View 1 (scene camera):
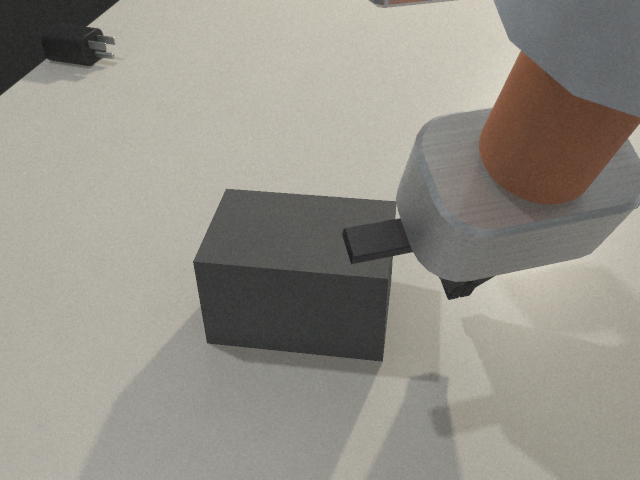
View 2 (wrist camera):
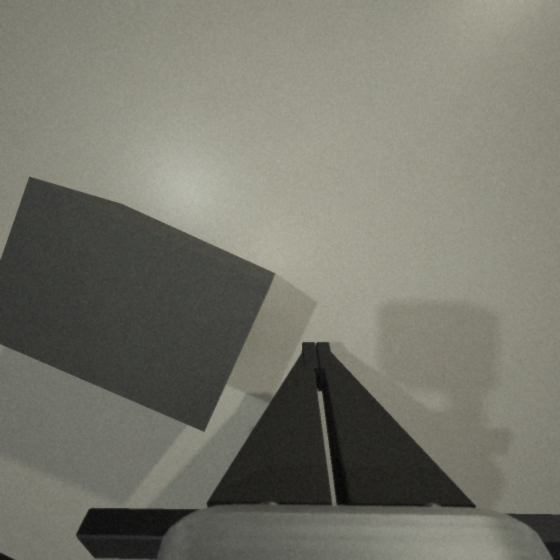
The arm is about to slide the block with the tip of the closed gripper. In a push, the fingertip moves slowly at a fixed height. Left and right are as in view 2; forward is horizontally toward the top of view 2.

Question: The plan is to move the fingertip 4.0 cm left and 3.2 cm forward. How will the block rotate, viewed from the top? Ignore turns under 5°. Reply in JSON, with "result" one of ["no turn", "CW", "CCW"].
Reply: {"result": "CCW"}

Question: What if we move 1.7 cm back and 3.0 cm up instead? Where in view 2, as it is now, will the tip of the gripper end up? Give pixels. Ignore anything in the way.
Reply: (323, 433)

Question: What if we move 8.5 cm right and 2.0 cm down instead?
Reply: (476, 340)

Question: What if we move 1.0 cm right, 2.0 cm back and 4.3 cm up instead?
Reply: (361, 469)

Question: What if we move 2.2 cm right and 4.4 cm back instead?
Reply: (360, 444)
